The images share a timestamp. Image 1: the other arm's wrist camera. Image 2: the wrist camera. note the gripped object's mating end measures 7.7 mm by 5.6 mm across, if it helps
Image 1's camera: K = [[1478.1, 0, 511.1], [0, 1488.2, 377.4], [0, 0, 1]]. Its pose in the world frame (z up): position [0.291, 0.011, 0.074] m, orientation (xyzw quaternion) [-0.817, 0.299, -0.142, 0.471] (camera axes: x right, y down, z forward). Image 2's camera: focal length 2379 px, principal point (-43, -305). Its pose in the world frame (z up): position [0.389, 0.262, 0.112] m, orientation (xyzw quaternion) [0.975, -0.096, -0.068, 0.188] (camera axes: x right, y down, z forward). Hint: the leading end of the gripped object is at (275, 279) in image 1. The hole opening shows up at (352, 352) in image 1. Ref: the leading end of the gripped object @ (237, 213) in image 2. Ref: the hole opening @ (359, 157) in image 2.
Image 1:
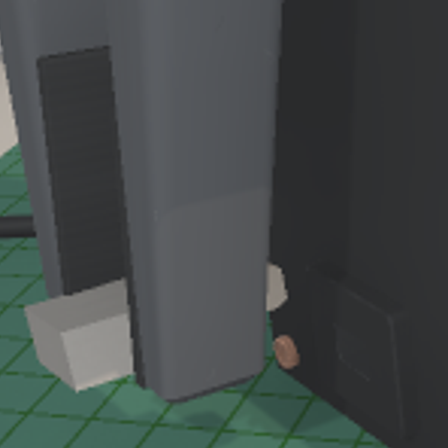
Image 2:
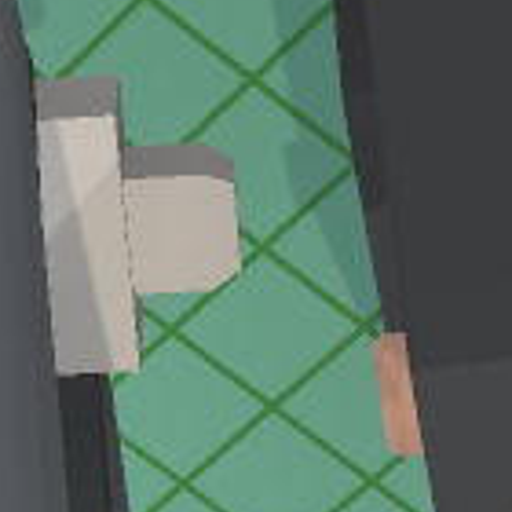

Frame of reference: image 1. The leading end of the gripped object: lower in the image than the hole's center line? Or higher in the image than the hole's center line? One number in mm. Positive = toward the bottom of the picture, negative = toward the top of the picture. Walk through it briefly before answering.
Tip at (275, 279), hole at (352, 352)
Gap along the axis ≈ 7.7 mm
Pushed straight in, it lands at (323, 261)
Its miss has a component of 95.2 px toward the top of the picture
Scale that way ≈ 7.18 px/mm
Offset = 95.2 / 7.18 = 13.3 mm
So: -13.3
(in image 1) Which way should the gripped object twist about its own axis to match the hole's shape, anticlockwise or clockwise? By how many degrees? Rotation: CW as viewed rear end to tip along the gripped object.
12 degrees clockwise
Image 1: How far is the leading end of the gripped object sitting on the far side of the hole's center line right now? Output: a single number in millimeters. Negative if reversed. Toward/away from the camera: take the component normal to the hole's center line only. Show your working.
Image 1: tip at (275, 279), hole at (352, 352)
Image 2: tip at (237, 213), hole at (359, 157)
Let g be the gap along the axis, d the offset away from image 1's camera, and s the offset downward in image 1
s ≈ -13.3 mm
In image 1 it looks 5.9 mm out along the axis: 0.9 g + 0.43 d + 0.02 s = 5.9
In image 2 it looks 2.5 mm across the axis (down is positive): -1.0 d - 0.04 s = 2.5
Solving: g = 7.8 mm, d = -2.0 mm
So: -2.0
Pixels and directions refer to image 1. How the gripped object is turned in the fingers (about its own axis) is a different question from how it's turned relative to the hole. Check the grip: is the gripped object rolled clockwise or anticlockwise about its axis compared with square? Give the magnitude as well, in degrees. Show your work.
Across its tip, its midline runs from (272, 264) to (278, 293)
Square in the fingers, that would run from (273, 265) to (276, 292)
So it's rolled about 14° anticlockwise
So: 14 degrees anticlockwise
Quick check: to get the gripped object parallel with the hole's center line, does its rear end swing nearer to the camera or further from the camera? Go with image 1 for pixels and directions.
Nearer
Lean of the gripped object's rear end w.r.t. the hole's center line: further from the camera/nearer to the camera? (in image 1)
Further
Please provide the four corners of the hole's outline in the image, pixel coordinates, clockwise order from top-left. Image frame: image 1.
(335, 324), (366, 344), (370, 380), (339, 359)
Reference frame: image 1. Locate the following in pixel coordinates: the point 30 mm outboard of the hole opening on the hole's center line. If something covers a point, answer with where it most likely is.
(161, 431)
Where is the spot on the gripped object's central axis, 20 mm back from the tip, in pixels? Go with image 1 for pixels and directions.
(136, 321)
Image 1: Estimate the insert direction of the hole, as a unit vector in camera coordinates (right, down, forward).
[0.78, -0.36, 0.51]
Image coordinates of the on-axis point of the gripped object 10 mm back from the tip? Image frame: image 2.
(81, 222)
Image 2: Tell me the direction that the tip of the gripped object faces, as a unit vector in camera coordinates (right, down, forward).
[0.99, -0.09, -0.12]
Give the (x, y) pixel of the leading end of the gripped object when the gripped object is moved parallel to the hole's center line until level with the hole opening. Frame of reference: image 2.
(357, 198)
